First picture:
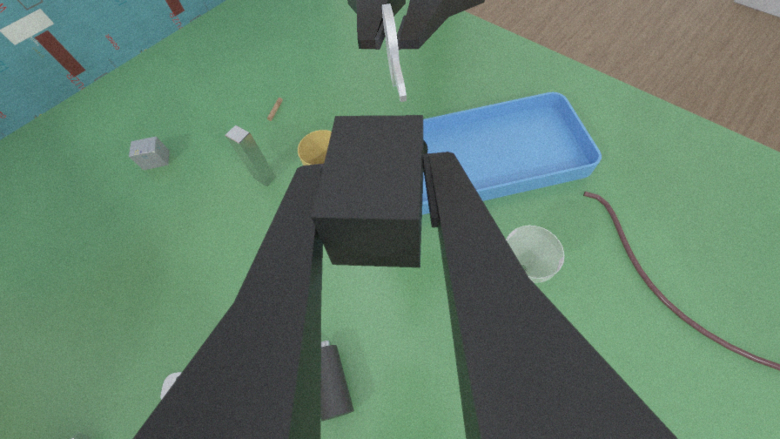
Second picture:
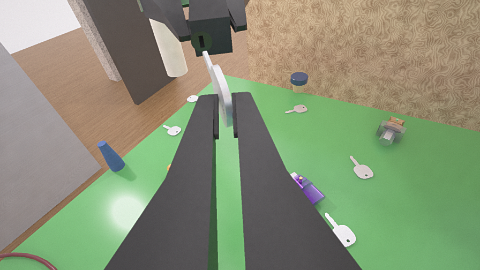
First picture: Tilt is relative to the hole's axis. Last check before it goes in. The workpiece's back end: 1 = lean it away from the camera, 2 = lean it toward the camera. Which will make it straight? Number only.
2
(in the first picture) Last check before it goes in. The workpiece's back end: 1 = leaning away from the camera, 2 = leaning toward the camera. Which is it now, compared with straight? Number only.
1
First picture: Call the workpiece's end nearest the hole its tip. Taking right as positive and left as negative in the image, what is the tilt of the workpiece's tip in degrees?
10.2°
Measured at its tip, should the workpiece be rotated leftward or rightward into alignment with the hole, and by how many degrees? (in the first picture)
Leftward, 10.2°
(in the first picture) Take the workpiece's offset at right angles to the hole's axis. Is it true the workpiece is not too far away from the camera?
Yes
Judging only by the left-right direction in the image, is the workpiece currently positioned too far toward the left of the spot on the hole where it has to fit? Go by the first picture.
Yes
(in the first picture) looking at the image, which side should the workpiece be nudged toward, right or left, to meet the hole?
right
